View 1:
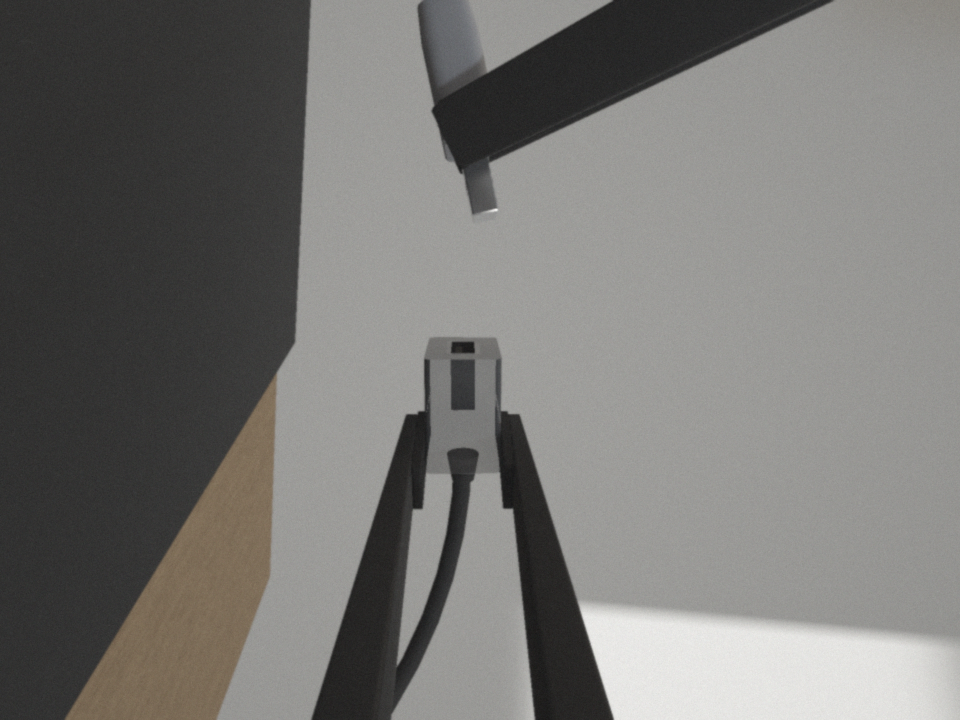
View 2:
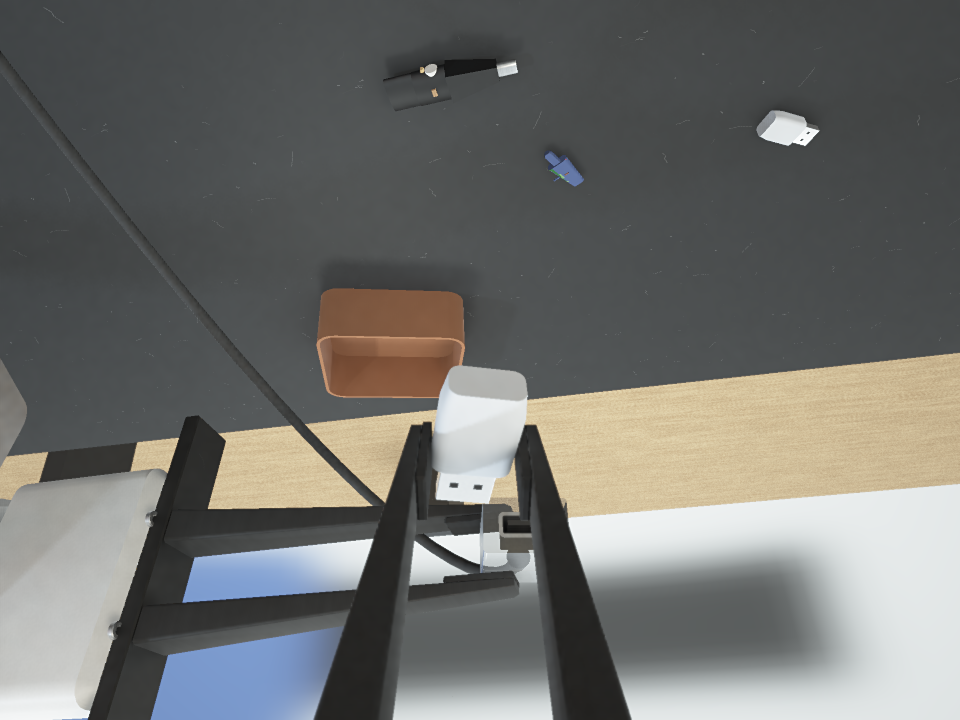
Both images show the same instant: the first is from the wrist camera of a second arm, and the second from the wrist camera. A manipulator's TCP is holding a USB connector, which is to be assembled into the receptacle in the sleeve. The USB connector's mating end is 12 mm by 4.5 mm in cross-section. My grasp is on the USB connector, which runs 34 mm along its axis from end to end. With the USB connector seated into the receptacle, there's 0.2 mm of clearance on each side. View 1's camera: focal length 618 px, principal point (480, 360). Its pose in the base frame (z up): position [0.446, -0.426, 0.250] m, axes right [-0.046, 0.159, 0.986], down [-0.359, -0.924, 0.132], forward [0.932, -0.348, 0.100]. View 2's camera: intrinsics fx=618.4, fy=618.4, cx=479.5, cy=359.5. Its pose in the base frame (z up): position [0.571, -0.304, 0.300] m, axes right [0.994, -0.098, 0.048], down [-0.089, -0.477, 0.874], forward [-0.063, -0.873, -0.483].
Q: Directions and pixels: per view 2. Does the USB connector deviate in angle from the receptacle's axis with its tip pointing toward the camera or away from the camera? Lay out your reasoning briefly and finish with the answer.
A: If it were straight, the USB connector would be seen about 25° from end-on
It's seen about 38° from end-on
Its rear end leans 38 - 25 = 13° away from the camera, so its tip points toward the camera
=> toward

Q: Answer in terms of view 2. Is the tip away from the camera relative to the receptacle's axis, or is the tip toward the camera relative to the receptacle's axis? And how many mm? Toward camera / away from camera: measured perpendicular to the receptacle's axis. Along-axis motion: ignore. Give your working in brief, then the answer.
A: View 2: tip at (462, 493), receptacle at (526, 524)
View 1: tip at (485, 217), receptacle at (462, 347)
Let g be the gap along the axis, d the offset away from view 2's camera, and s the offset to the right in view 2
s ≈ -16.5 mm
In view 2 it looks 2.8 mm out along the axis: 0.4 g + 0.91 d + 0.11 s = 2.8
In view 1 it looks 22.8 mm out along the axis: 0.98 g + 0.03 d + 0.2 s = 22.8
Solving: g = 26.8 mm, d = -6.7 mm
=> toward, 6.7 mm

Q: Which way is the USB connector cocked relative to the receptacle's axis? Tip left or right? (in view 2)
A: left

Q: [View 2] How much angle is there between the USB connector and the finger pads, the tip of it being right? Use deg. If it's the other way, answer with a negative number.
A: -9

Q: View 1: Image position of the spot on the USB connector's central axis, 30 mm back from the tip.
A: (449, 42)

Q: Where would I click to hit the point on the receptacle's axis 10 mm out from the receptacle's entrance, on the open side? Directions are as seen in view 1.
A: (462, 300)

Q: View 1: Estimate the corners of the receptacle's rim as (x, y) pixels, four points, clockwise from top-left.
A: (451, 341), (474, 341), (475, 353), (450, 353)

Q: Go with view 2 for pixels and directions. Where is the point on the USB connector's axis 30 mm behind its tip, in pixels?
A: (484, 399)

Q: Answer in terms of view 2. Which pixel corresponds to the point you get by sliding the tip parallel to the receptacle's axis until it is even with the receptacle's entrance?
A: (460, 538)

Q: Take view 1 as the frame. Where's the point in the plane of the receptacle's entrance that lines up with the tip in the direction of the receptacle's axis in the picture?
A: (484, 366)
